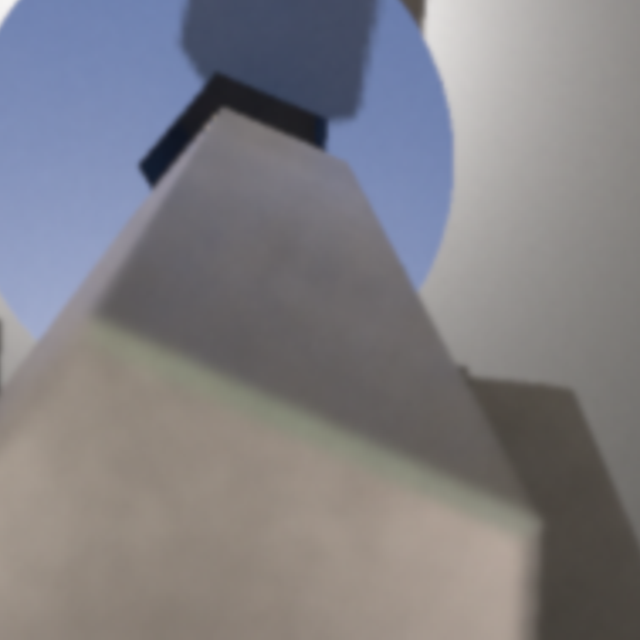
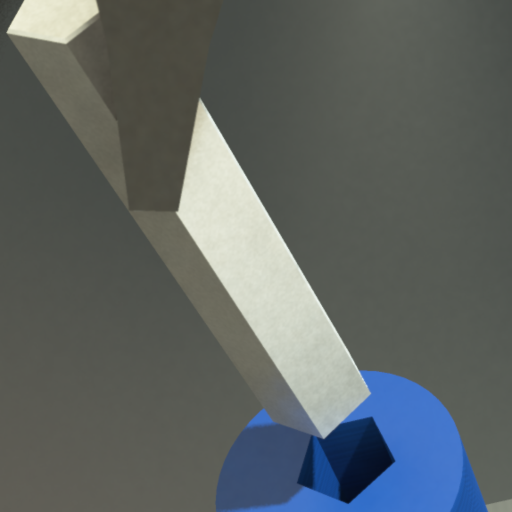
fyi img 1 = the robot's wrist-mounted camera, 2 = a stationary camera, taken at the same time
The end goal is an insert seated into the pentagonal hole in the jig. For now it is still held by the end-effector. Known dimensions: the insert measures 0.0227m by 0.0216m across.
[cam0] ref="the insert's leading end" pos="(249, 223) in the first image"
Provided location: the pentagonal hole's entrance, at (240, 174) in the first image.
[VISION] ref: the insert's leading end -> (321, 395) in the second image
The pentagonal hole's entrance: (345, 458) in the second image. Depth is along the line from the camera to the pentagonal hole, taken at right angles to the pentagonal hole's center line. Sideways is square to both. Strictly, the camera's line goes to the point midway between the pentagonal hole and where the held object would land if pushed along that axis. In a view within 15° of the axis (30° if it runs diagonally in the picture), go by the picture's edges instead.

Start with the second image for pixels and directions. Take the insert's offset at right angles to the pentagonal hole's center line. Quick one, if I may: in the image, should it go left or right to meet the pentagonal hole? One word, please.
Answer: left
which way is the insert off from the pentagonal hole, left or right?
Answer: right
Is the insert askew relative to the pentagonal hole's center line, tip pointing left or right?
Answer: right
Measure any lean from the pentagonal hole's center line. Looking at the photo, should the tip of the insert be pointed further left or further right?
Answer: It should be pointed further left.
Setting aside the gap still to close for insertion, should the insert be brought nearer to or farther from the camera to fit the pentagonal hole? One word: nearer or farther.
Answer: nearer
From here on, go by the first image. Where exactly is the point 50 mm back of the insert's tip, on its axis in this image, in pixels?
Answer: (237, 314)
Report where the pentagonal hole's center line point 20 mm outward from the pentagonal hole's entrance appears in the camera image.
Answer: (234, 208)
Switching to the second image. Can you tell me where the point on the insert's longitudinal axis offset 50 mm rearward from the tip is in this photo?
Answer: (231, 252)
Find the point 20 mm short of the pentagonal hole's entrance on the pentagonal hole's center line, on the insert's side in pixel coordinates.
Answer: (321, 408)
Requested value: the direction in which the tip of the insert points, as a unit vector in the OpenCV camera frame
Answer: [0.30, 0.67, 0.68]
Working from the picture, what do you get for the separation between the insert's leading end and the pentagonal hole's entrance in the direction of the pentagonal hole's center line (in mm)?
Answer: 22 mm
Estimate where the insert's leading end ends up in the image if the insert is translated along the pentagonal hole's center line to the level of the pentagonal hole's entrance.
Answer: (348, 451)
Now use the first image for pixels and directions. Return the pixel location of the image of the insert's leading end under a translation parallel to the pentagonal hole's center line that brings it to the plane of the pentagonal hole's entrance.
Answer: (253, 183)
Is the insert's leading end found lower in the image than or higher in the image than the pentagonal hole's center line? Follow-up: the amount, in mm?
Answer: lower, 1 mm
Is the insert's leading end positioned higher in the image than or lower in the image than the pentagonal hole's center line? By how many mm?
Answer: lower, 1 mm
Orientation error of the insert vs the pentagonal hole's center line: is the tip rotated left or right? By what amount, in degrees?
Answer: left, 0.5°
